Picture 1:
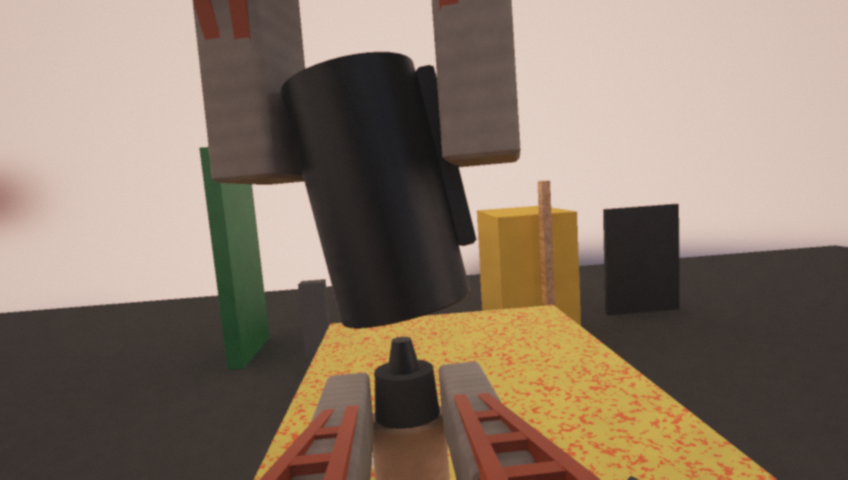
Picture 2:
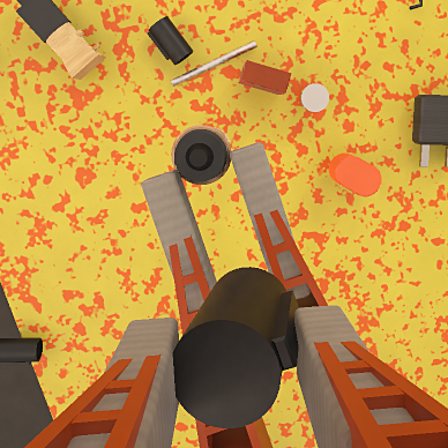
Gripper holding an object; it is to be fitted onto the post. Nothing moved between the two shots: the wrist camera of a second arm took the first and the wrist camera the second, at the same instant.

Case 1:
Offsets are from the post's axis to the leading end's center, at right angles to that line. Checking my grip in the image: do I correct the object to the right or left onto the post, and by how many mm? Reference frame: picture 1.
Left, 1.4 mm
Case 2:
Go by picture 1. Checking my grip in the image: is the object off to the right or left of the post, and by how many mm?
Right, 1.4 mm
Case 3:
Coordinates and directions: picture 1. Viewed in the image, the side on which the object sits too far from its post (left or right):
Right
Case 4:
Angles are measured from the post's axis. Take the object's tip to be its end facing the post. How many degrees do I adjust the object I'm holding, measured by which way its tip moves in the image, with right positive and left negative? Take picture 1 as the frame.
-10°
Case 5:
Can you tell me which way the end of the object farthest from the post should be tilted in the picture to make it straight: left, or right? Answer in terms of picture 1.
Right
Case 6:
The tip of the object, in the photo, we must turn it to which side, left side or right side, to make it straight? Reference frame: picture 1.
left
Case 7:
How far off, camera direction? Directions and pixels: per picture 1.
35.0 mm too close to the camera.
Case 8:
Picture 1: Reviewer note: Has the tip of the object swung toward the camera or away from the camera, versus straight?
The tip has swung 2° toward the camera.
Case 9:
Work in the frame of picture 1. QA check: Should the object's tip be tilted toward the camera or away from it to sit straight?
The tip should be tilted 2° away from the camera.
